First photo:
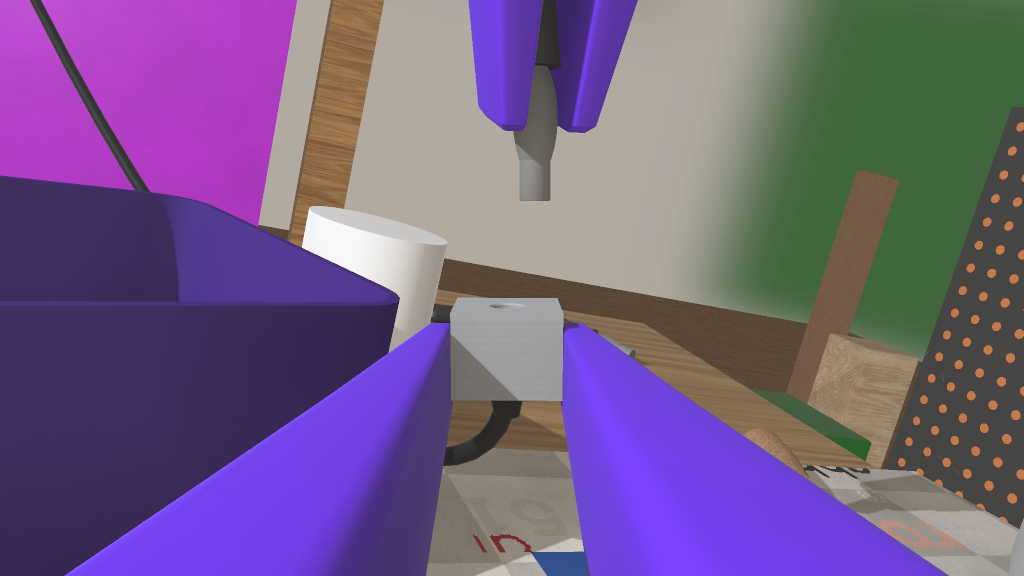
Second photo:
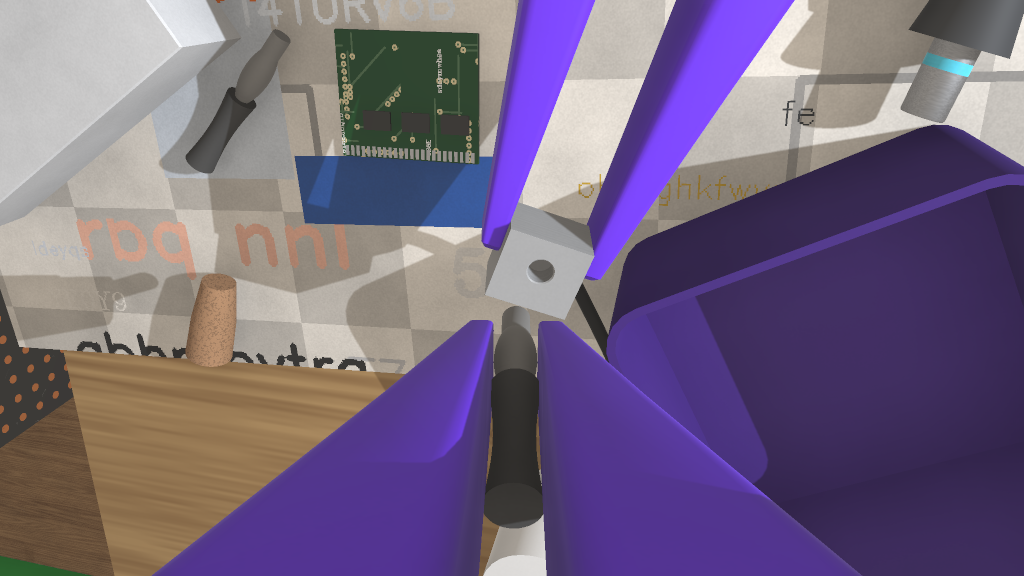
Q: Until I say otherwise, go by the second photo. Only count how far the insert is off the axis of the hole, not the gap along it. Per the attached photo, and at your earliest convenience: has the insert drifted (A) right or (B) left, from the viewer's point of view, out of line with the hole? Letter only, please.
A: B
